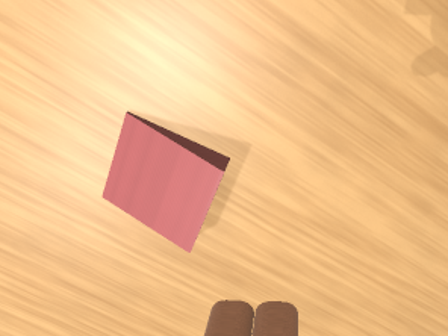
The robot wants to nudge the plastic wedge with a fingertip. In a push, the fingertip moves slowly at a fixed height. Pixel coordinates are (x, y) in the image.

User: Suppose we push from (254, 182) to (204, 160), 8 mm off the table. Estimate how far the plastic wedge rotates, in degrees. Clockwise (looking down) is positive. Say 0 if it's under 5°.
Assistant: -29
